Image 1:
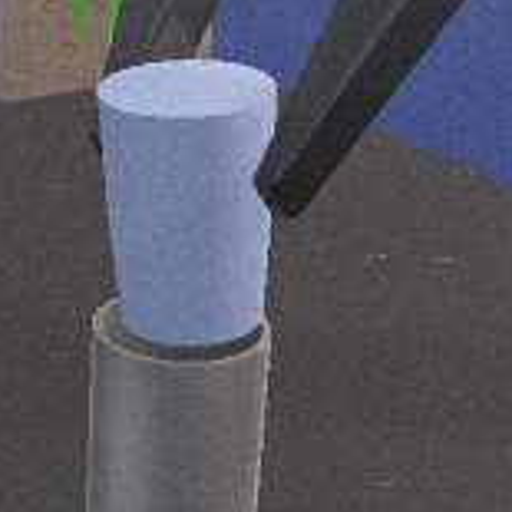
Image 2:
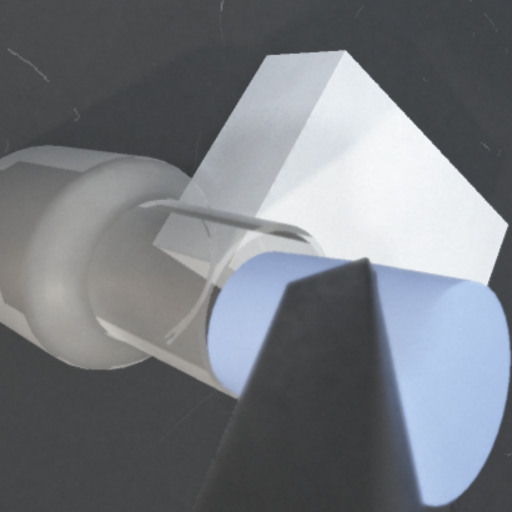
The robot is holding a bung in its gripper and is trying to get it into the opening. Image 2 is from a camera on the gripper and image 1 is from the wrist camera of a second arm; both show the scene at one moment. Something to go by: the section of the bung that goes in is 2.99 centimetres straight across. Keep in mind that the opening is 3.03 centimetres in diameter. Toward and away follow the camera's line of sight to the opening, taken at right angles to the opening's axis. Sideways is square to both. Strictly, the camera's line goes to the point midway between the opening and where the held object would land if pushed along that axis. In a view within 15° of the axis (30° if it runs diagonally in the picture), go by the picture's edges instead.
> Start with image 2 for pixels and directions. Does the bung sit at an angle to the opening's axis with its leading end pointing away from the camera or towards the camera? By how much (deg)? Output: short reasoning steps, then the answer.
If it were straight, the bung would be seen about 41° from end-on
It's seen about 45° from end-on
Its rear end leans 45 - 41 = 4° away from the camera, so its leading end points towards the camera
Answer: towards, 4 degrees
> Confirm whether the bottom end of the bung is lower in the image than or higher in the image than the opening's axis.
lower
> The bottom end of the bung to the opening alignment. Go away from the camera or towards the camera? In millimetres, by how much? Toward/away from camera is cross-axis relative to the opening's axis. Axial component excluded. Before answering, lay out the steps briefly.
Image 2: leading end at [263, 321], opening at [271, 309]
Image 1: leading end at [192, 314], opening at [181, 325]
Let g be the gap along the axis, d the offset away from image 2's camera, and s the offset downward in image 2
s ≈ 2.4 mm
In image 2 it looks -0.8 mm out along the axis: 0.66 g + 0.75 d - 0.01 s = -0.8
In image 1 it looks 2.2 mm out along the axis: 0.91 g - 0.04 d + 0.42 s = 2.2
Solving: g = 1.2 mm, d = -2.1 mm
Answer: away, 2.1 mm
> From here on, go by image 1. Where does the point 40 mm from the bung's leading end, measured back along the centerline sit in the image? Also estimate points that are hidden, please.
[187, 111]
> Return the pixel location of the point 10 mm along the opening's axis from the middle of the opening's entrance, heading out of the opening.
[184, 275]
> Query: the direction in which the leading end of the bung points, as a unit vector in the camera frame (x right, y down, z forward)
[0.04, 0.90, 0.42]
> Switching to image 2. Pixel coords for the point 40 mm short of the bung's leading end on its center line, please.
[435, 380]
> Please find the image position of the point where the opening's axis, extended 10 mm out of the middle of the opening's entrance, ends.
[304, 321]
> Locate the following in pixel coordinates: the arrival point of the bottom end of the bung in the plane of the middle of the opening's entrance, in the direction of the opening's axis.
[259, 319]
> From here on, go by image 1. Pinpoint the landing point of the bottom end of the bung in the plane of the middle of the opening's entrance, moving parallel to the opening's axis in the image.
[192, 320]
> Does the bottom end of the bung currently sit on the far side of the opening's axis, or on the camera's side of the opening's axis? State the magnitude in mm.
far side, 2.6 mm
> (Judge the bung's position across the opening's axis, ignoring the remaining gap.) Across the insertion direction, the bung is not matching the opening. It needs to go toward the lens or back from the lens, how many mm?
Toward the lens, 2.6 mm.
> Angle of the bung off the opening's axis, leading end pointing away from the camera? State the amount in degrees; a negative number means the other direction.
1
